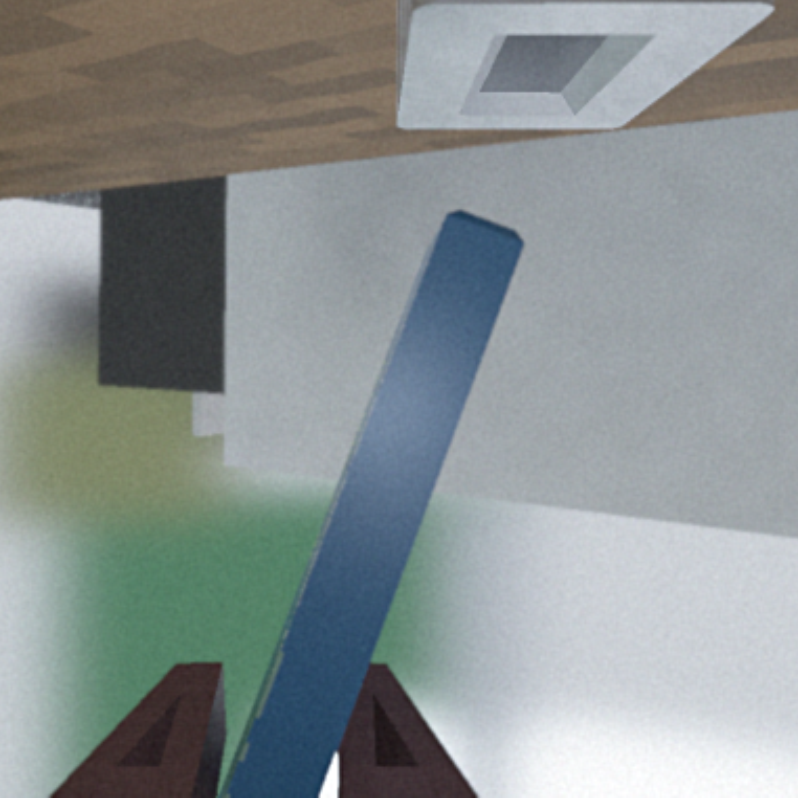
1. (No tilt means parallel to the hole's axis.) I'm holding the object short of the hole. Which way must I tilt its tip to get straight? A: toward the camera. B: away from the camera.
A
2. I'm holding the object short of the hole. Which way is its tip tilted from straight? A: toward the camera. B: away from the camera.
B
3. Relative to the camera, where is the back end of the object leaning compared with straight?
Toward the camera
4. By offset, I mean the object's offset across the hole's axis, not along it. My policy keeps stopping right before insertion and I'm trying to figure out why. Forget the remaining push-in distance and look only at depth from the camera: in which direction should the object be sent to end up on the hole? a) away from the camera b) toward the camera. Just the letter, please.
a
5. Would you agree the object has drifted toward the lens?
Yes
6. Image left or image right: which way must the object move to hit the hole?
Image right
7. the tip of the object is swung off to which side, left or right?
right
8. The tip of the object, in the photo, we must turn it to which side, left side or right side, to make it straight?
left
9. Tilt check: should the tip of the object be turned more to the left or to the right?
left
